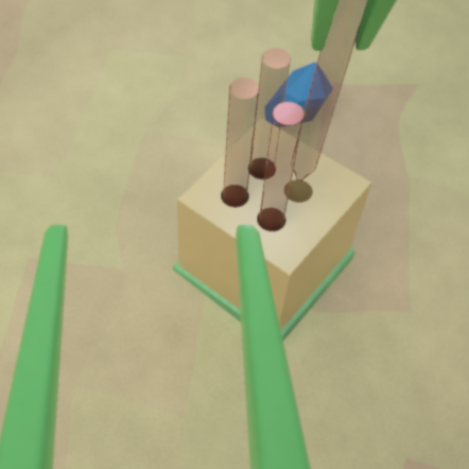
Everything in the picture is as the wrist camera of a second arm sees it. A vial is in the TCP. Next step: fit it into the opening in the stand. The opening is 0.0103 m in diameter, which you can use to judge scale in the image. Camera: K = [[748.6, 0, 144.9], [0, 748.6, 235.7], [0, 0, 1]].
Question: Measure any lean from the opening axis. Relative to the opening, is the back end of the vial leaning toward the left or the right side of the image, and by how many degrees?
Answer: Toward the right side, 3 degrees

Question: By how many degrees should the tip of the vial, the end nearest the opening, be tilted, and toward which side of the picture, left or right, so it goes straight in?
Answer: 3° to the right

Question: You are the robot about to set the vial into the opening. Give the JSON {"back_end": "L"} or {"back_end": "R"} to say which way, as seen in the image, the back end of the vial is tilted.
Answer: {"back_end": "R"}

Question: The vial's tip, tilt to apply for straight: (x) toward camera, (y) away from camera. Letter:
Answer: y

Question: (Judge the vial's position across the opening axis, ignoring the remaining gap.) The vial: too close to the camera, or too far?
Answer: Too close

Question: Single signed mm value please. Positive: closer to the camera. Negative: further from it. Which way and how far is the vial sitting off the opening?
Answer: 1.0
